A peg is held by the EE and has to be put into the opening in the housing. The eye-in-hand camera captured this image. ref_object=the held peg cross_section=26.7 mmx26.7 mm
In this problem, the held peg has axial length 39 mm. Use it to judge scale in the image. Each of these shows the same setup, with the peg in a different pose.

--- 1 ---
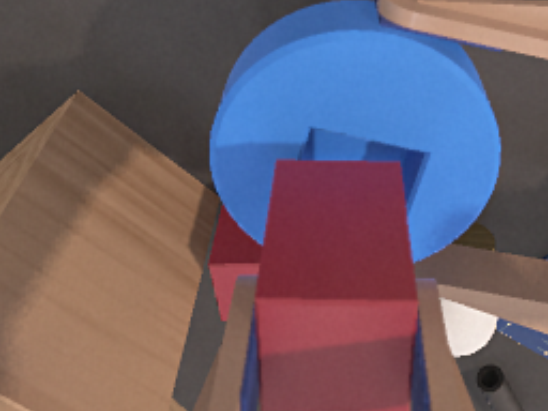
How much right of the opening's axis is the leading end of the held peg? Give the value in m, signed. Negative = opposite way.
-0.0037

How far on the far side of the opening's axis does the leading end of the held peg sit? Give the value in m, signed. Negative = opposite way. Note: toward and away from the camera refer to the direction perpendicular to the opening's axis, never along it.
-0.0011

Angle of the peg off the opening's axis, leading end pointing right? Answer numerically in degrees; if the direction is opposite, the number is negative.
0

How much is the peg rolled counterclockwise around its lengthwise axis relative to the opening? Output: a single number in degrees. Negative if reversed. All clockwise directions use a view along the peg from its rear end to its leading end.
13
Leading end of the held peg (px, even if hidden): [337, 208]
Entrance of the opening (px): [353, 190]

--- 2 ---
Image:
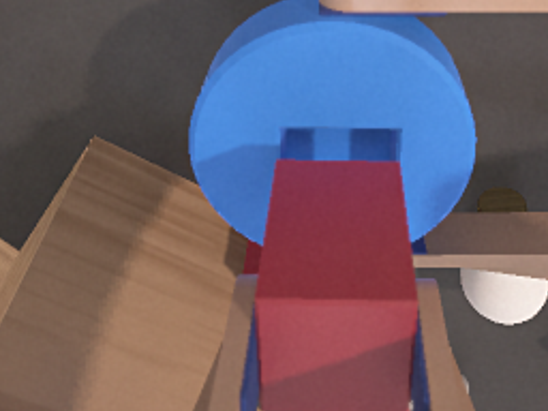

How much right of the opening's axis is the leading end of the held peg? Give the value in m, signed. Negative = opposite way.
0.0000

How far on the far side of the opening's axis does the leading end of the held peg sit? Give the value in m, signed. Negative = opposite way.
0.0000

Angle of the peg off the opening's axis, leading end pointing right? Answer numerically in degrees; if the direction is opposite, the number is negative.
0

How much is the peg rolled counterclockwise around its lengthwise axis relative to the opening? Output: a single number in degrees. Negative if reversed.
0
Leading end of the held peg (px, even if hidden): [337, 208]
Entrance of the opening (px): [337, 179]

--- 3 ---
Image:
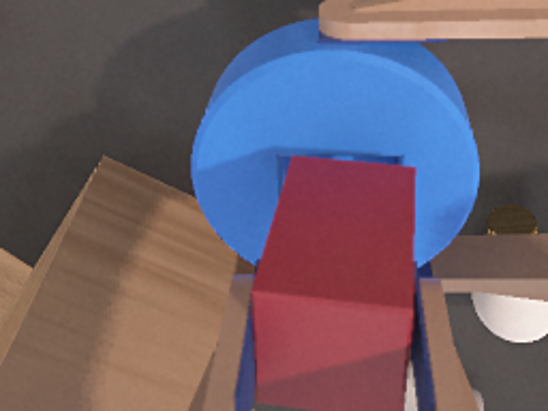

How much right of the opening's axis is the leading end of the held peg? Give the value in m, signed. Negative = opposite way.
0.0026

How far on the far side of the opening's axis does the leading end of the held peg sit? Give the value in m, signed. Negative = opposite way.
-0.0055

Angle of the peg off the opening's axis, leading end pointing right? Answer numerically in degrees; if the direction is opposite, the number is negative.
5

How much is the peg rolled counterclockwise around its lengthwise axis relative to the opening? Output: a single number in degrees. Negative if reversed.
-2
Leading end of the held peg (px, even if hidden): [352, 208]
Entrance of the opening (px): [340, 205]

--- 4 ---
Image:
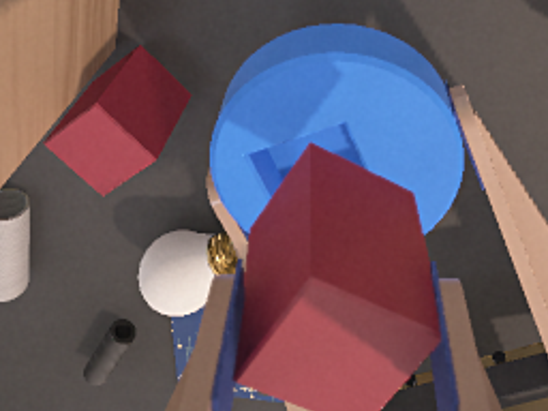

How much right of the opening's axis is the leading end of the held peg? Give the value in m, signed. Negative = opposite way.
0.0042

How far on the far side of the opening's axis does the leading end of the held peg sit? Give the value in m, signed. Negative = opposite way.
-0.0126

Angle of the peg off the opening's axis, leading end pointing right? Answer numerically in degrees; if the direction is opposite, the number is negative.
-3
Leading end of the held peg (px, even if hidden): [331, 208]
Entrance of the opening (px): [315, 181]

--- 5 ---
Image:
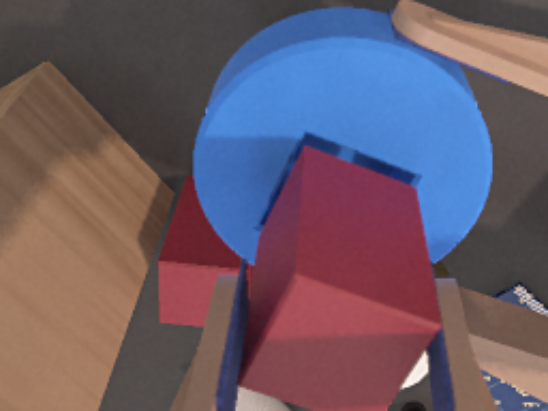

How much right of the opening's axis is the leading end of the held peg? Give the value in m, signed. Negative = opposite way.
-0.0001

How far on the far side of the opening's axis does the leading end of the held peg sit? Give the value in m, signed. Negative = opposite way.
0.0001

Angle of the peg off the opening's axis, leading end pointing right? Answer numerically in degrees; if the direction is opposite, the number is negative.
0

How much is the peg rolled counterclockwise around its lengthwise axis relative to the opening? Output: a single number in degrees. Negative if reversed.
0
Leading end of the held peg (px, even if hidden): [336, 211]
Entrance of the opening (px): [336, 202]

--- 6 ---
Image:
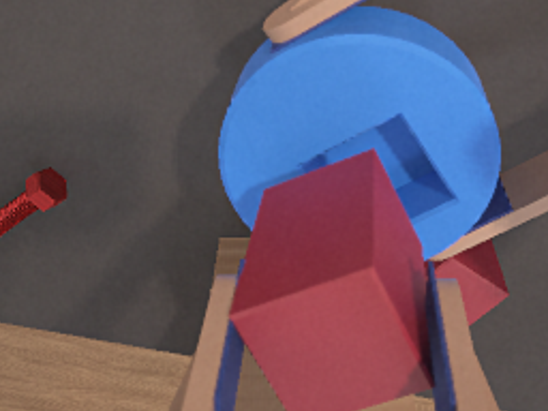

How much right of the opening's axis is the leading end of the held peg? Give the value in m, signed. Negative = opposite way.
-0.0081

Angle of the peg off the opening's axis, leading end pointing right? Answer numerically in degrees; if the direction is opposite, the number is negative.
2

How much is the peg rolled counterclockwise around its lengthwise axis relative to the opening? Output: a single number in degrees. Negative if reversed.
-7
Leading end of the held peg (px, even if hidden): [343, 215]
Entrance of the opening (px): [378, 184]

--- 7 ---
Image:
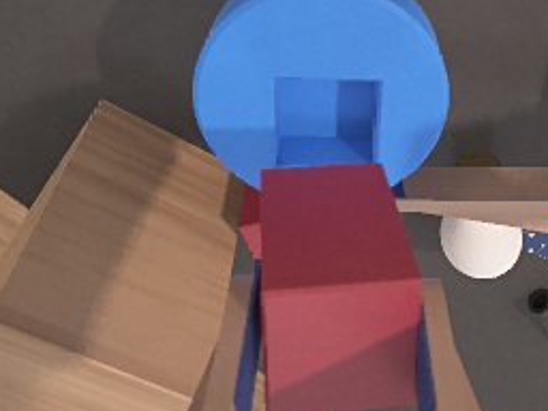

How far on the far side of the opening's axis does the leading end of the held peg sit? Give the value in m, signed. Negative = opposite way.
0.0035

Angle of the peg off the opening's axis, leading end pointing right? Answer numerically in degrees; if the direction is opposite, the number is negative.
-7

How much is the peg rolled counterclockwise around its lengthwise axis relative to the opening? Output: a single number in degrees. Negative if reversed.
1
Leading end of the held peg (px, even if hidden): [321, 216]
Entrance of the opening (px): [325, 126]

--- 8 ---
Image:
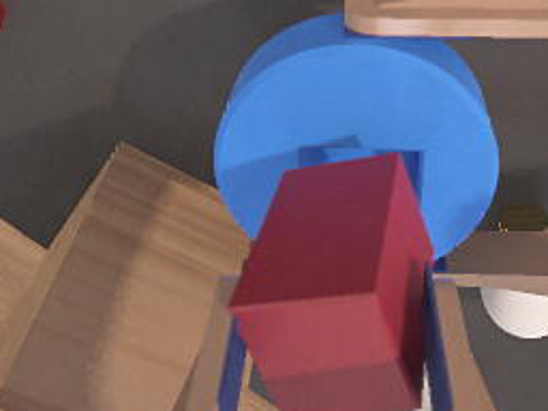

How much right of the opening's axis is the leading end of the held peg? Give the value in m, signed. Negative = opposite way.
0.0000

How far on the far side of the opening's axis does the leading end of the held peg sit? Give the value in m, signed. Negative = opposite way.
-0.0056

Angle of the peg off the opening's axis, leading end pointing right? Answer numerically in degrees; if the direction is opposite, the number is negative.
8

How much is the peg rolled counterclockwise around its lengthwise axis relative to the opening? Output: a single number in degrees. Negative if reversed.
20
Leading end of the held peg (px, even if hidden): [359, 208]
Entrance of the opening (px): [359, 198]
